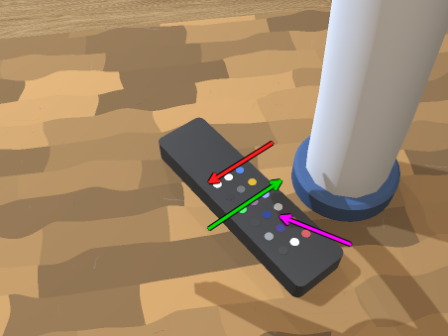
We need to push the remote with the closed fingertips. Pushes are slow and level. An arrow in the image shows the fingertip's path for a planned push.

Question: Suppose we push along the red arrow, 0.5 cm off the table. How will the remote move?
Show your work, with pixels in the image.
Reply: The push goes from [271, 143] to [210, 181].
In the image, it goes mostly left.
The center of mass is at [243, 199].
The push's line passes above the center of mass.
Pushing left, above the center of mass, turns it counterclockwise.
Answer: It slides, and turns counterclockwise by about 25° (seen from above).
